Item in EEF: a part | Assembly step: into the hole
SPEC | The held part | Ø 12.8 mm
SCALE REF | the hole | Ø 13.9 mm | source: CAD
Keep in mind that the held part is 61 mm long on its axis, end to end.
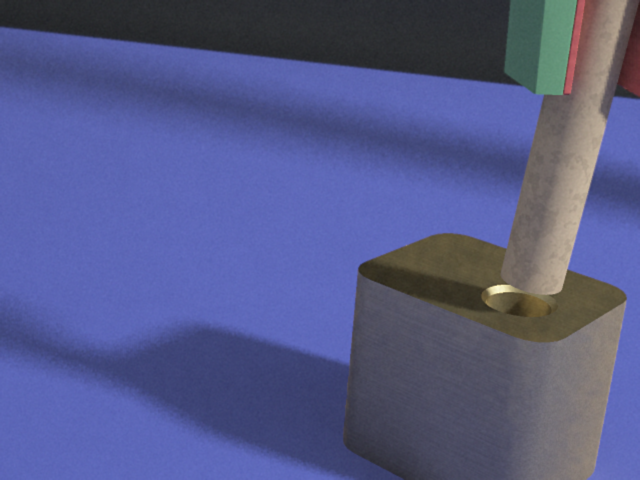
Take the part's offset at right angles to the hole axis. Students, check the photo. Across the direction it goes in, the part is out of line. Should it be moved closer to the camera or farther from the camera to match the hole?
Farther
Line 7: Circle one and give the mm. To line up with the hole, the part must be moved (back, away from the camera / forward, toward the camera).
Back, away from the camera, 5 mm
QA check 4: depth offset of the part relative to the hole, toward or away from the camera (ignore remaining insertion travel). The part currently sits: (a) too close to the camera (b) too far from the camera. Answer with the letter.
a
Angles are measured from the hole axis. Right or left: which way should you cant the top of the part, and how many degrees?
Left, 5.1 degrees
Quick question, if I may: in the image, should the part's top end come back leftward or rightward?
It should come back 5.1° leftward.
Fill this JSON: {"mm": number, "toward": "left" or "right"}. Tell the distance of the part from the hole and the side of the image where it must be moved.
{"mm": 2, "toward": "left"}
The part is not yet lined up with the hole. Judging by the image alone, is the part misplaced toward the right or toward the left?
Toward the right
